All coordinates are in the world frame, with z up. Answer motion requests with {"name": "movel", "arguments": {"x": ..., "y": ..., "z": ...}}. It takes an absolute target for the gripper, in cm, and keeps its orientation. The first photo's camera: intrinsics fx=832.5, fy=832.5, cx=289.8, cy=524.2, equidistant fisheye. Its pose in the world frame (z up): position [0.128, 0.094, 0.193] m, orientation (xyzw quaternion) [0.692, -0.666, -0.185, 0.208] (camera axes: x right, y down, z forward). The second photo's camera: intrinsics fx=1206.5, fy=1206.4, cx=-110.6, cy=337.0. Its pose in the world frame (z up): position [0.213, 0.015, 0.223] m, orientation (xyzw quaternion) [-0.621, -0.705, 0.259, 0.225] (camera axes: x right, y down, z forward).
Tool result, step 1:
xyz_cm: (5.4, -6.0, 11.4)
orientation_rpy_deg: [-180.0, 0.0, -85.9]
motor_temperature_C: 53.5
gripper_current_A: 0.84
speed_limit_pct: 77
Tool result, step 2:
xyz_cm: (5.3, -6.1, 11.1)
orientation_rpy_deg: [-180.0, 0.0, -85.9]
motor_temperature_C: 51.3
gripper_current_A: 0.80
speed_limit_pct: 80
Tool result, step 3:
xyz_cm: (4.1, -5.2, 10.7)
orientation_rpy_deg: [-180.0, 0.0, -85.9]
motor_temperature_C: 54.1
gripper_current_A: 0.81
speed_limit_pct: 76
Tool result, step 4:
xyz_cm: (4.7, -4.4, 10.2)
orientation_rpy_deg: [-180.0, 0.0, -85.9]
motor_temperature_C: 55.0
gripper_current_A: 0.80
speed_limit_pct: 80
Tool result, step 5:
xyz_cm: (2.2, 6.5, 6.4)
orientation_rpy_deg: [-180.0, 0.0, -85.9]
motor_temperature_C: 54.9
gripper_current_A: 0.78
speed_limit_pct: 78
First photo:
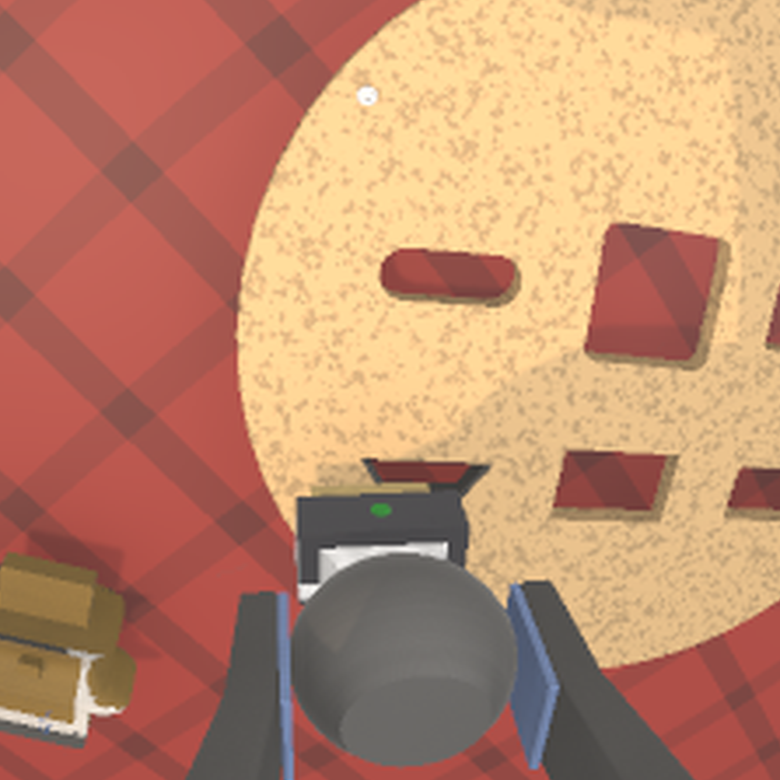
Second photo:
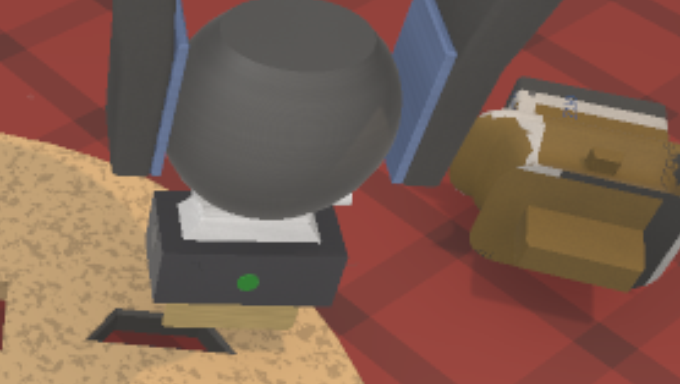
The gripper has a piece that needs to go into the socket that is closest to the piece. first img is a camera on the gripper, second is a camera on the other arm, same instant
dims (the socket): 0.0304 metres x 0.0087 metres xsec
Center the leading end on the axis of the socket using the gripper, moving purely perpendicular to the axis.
{"name": "movel", "arguments": {"x": 2.7, "y": 5.1, "z": 6.4}}

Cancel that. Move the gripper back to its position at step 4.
{"name": "movel", "arguments": {"x": 4.7, "y": -4.4, "z": 10.2}}
